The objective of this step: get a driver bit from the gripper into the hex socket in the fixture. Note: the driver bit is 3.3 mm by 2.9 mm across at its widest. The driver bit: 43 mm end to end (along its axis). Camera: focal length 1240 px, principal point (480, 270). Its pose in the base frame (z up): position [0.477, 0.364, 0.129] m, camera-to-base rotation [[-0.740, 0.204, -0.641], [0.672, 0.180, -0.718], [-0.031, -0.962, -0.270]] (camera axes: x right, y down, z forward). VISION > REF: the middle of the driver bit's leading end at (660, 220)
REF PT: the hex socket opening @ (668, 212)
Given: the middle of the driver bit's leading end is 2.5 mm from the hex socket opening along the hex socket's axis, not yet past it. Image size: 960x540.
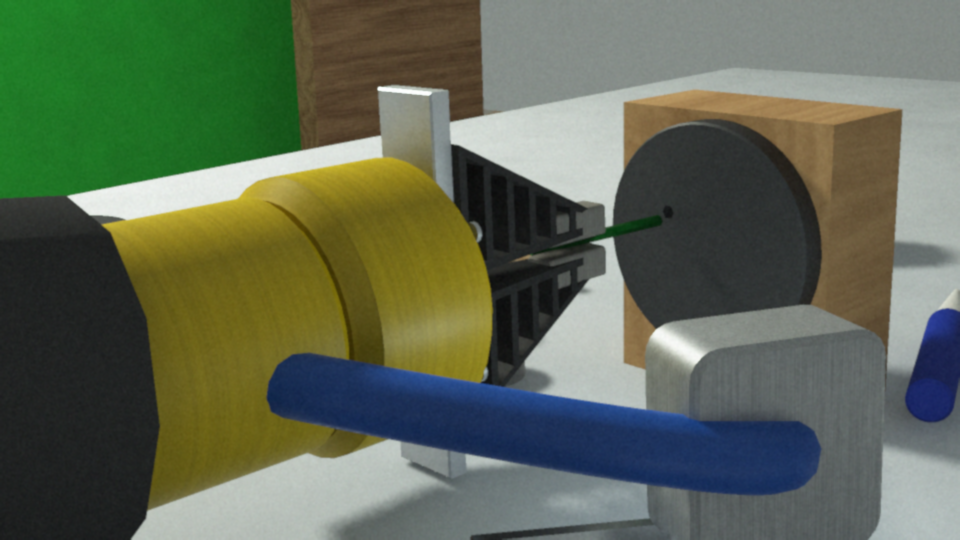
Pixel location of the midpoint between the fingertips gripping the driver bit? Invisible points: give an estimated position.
(594, 237)

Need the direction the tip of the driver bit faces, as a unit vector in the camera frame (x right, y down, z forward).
[0.90, -0.22, 0.39]

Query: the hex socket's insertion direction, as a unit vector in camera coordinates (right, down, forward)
[0.74, -0.20, 0.64]

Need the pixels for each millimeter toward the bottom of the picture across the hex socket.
3.5

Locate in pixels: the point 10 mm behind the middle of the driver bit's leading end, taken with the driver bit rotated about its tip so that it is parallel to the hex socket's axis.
(637, 226)

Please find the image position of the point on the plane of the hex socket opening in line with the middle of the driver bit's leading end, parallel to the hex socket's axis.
(665, 218)

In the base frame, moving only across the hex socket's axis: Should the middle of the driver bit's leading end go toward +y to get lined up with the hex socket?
Yes

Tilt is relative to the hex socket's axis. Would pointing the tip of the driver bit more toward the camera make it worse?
Yes

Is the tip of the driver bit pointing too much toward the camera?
Yes

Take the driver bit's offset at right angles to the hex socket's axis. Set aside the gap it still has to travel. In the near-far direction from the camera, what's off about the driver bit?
It's too far from the camera.

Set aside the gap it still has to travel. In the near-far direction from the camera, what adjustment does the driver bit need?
Move it nearer the camera.

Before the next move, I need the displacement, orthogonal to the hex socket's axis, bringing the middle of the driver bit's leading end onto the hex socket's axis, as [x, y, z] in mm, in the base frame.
[0.0, 0.9, 2.1]

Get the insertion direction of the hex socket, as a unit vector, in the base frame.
[-1.00, 0.00, 0.00]

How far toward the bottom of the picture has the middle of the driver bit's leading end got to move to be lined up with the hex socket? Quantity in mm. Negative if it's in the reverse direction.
-1.6
